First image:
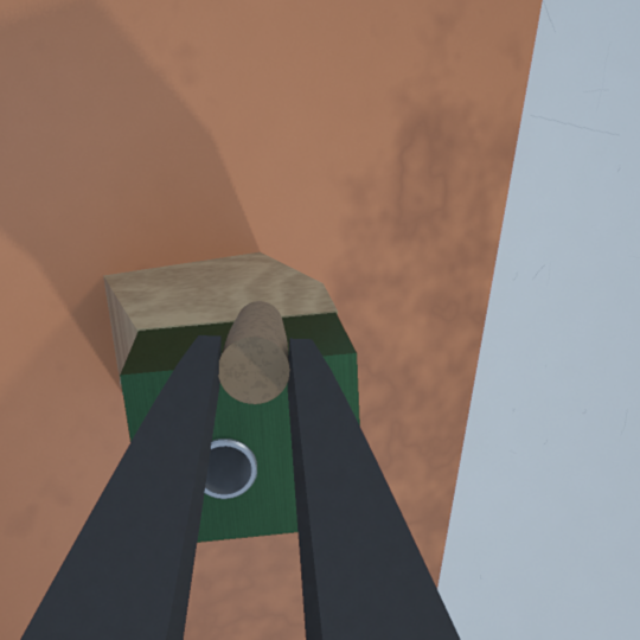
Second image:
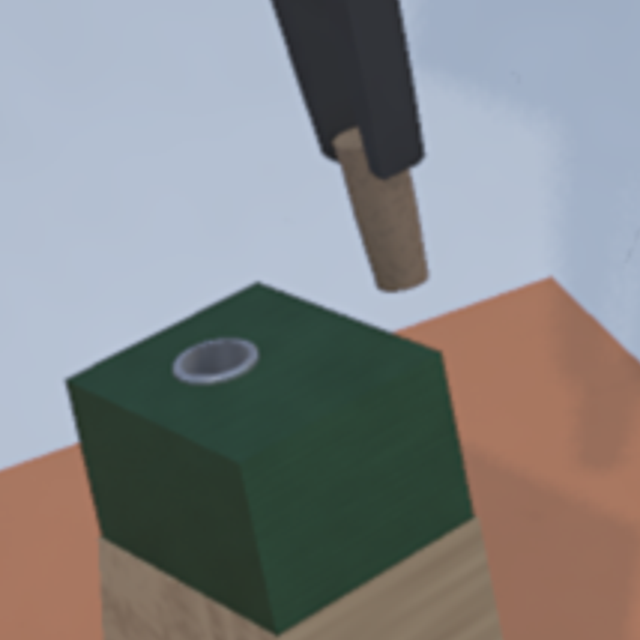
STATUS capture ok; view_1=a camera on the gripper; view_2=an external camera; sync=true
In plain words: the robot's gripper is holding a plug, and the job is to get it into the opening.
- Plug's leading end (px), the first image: (259, 323)
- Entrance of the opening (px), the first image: (224, 470)
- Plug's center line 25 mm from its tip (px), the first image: (254, 364)
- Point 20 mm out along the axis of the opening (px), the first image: (223, 519)
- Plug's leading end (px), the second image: (402, 281)
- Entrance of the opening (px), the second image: (214, 358)
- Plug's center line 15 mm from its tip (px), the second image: (384, 204)
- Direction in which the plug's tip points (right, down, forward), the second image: [0.24, 0.96, 0.15]
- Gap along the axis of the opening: 2.4 mm
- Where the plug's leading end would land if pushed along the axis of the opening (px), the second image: (405, 293)
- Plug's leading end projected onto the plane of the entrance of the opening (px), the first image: (259, 320)
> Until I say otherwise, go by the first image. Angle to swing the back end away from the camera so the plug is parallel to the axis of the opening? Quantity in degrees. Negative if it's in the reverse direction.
0
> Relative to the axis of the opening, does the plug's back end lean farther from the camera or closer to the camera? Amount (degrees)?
0°
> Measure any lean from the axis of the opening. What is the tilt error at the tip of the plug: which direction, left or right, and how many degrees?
Right, 4°
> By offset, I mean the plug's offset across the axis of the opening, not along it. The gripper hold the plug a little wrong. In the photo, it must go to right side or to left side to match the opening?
Left side
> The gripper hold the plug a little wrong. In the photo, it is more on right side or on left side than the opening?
Right side
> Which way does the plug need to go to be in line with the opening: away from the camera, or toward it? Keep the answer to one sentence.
It needs to go away from the camera.
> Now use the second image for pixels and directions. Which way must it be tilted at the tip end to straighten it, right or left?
left
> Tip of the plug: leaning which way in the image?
Right
